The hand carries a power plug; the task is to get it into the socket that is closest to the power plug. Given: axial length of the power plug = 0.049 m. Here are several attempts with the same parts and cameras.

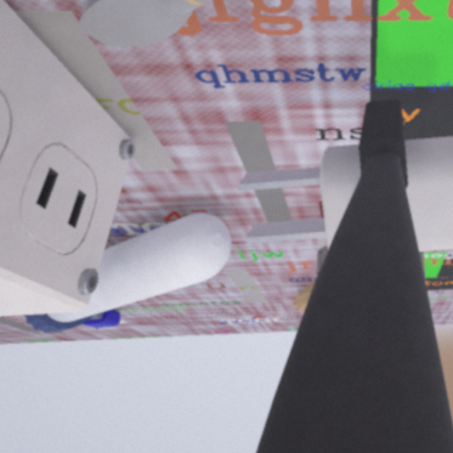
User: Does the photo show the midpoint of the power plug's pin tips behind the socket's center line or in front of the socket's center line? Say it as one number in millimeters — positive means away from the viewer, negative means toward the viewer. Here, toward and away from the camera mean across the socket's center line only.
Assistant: -1.9
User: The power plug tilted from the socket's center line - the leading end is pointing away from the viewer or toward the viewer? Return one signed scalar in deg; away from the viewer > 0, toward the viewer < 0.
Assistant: 1
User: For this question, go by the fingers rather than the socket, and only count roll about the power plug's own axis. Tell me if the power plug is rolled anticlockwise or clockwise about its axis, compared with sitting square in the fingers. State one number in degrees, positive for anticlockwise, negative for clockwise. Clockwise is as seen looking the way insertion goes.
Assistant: 0
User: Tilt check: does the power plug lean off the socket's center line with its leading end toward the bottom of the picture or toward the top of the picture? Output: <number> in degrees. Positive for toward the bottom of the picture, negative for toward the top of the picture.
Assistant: 1
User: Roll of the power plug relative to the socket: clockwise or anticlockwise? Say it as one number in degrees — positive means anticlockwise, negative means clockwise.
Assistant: -42
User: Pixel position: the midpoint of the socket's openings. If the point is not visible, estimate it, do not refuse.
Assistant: [63, 198]
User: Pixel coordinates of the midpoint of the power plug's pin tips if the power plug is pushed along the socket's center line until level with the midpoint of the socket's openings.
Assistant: [55, 218]

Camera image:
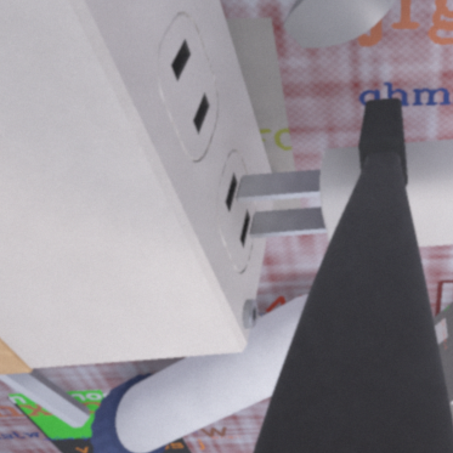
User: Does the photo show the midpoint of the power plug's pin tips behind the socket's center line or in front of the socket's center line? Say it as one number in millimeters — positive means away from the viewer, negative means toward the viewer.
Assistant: 0.3
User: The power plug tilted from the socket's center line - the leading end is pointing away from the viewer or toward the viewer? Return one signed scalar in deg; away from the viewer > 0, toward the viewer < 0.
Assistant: 0
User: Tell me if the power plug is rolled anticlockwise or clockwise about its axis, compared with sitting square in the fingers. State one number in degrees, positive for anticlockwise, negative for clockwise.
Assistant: 25
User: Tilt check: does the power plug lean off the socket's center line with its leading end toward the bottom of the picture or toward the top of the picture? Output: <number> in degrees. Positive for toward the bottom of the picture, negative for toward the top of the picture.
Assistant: 0
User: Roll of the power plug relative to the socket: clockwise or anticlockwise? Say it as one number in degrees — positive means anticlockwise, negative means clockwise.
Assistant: 0
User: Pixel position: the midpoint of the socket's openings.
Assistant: [238, 210]
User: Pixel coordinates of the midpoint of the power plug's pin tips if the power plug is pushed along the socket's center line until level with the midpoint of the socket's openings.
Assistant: [239, 207]

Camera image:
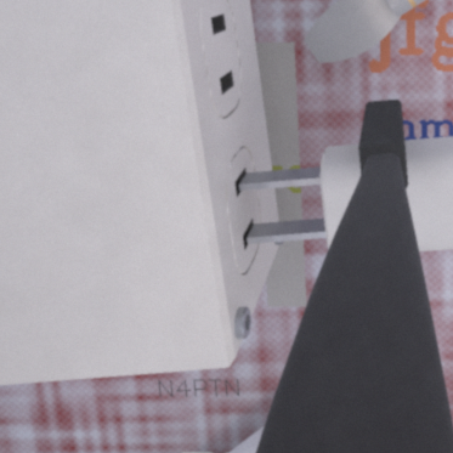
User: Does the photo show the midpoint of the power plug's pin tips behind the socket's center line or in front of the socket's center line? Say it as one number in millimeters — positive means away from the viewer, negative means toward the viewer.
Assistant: 0.0
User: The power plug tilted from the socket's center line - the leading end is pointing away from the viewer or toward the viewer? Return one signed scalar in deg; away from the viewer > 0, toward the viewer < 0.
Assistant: 0
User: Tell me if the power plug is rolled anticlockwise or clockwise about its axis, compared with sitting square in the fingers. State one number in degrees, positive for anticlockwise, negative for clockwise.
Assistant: 0
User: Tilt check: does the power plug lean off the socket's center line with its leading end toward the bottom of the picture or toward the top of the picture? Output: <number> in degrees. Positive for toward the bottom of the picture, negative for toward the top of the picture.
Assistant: 0
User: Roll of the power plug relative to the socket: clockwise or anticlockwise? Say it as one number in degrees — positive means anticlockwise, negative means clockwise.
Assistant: 0
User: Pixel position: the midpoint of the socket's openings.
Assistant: [245, 208]
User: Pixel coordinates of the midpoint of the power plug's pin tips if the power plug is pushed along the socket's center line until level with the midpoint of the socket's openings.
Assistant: [245, 208]

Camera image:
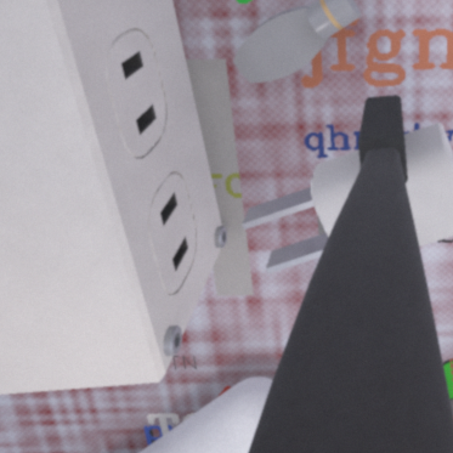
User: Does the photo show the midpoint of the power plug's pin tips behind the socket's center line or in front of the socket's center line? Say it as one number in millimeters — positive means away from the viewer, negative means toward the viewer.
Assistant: -1.5
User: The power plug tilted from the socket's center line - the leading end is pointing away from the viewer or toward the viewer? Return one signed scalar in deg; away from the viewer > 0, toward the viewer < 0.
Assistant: 10
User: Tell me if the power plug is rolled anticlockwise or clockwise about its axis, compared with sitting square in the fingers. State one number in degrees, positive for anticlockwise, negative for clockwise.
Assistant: 7
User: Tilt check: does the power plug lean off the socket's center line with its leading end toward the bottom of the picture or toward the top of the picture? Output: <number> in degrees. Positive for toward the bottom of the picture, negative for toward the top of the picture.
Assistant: 13
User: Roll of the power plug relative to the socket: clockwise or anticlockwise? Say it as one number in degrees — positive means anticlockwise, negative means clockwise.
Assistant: -1
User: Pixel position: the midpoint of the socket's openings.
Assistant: [175, 231]
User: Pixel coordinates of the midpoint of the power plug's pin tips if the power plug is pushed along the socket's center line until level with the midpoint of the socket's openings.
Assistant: [171, 247]
